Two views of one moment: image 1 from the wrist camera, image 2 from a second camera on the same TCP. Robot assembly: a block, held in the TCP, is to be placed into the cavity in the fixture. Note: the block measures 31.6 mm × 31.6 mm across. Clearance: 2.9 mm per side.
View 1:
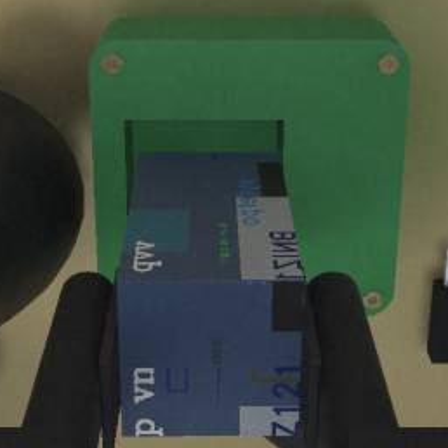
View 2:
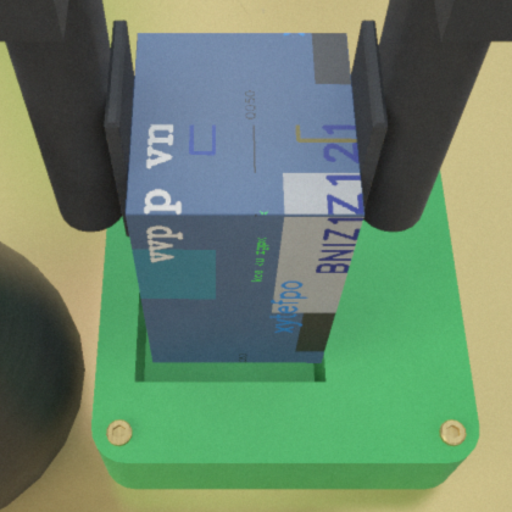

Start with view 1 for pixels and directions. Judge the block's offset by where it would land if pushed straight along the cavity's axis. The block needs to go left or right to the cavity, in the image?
Left

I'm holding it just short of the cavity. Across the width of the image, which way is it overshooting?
To the right.

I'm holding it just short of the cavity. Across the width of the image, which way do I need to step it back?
To the left.

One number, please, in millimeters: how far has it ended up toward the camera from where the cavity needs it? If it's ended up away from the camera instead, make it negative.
-1.9 mm

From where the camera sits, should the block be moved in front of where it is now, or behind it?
in front
